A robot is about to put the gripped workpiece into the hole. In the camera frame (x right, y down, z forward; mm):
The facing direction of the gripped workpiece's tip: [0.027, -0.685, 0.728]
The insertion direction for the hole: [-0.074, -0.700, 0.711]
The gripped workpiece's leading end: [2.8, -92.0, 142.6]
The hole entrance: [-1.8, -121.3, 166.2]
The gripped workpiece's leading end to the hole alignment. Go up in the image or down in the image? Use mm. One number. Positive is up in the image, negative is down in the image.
4.3
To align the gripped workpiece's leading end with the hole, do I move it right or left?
Left
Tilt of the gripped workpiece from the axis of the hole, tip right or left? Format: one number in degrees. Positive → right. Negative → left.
6
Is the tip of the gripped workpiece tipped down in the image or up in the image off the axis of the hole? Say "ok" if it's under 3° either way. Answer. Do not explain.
ok
